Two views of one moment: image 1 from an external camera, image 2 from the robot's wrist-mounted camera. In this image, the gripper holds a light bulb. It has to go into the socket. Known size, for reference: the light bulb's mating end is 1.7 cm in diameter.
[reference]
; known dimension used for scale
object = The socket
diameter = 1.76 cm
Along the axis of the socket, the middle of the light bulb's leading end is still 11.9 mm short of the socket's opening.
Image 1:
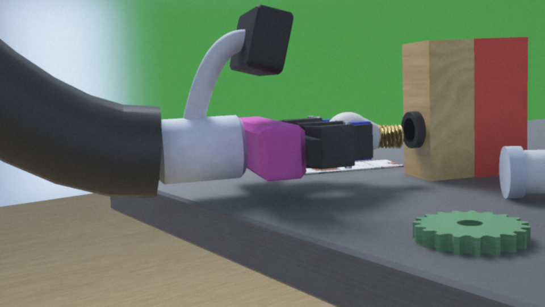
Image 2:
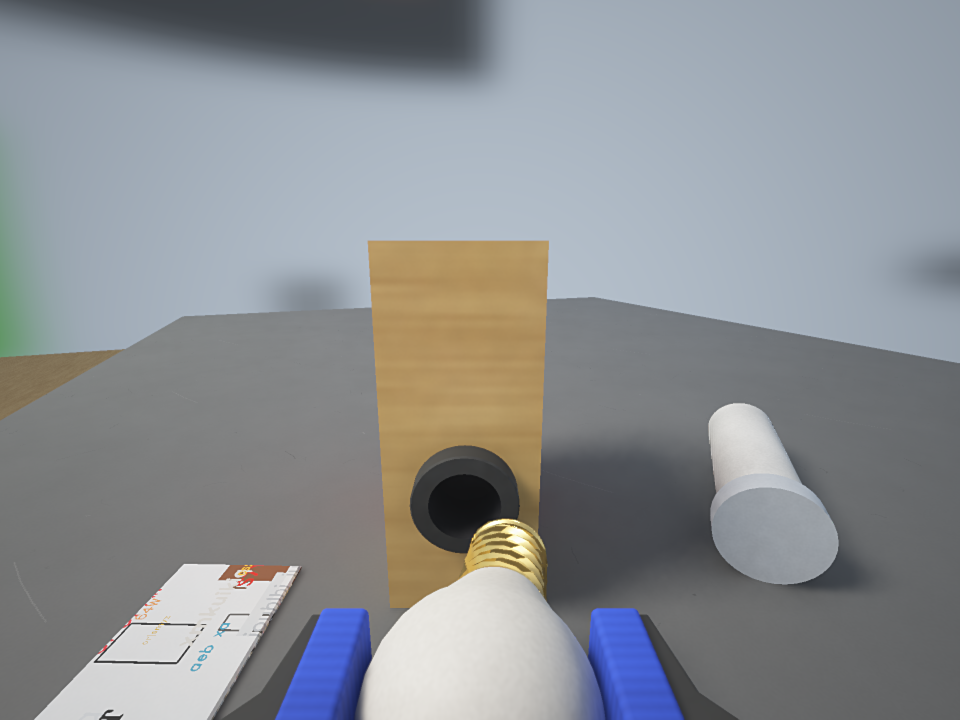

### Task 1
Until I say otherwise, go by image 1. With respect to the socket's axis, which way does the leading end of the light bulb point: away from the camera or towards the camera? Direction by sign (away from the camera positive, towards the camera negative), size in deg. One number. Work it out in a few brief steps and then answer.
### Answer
Leading end at (400, 136)
10 mm back along its center line: (386, 136)
If it were straight, that would be at (387, 137)
The difference has a component of 1.0 px away from the camera
At about 0.62 px/mm, that's 1.0 / 0.62 = 1.6 mm
Its tail end leans asin(1.6 / 10) = 9° that way, so its leading end points towards the camera
Final answer: -9
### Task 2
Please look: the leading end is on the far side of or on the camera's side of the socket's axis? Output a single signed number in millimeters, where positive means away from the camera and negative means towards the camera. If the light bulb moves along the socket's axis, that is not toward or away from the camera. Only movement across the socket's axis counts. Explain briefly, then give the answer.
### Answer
Image 1: leading end at (400, 136), socket at (409, 130)
Image 2: leading end at (508, 552), socket at (464, 507)
Let g be the gap along the axis, d the offset away from image 1's camera, and s the offset downward in image 1
s ≈ 4.4 mm
In image 1 it looks 6.3 mm out along the axis: 0.89 g + 0.45 d = 6.3
In image 2 it looks 10.0 mm across the axis (right is positive): -0.99 d + 0.17 s = 10.0
Solving: g = 11.8 mm, d = -9.3 mm
Final answer: -9.3
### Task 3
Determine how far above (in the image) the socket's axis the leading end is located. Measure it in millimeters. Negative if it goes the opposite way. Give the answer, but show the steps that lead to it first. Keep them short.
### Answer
Leading end at (400, 136), socket at (409, 130)
Gap along the axis ≈ 11.9 mm
Pushed straight in, it lands at (415, 135)
Its miss has a component of 6.2 px down in the image
Scale that way ≈ 1.41 px/mm
Offset = 6.2 / 1.41 = 4.4 mm
Final answer: -4.4
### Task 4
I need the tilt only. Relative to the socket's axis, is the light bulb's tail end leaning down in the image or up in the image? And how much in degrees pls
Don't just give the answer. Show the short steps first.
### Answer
Leading end at (400, 136)
10 mm back along its center line: (386, 136)
If it were straight, that would be at (387, 137)
The difference has a component of 1.2 px up in the image
At about 1.44 px/mm, that's 1.2 / 1.44 = 0.8 mm
Its tail end leans asin(0.8 / 10) = 5° that way, so its leading end points down in the image
Final answer: up, 5 degrees
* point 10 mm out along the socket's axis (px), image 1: (396, 130)
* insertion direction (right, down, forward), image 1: [0.97, -0.07, 0.24]
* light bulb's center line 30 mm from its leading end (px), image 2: (487, 672)
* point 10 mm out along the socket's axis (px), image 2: (463, 533)
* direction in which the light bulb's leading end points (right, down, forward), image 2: [0.16, -0.18, 0.97]
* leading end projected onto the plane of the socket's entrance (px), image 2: (505, 519)
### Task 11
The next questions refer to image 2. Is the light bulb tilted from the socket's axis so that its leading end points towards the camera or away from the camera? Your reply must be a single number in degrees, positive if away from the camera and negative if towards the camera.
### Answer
4
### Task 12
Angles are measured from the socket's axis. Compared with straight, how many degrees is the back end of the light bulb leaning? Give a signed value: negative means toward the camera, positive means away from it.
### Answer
-4°
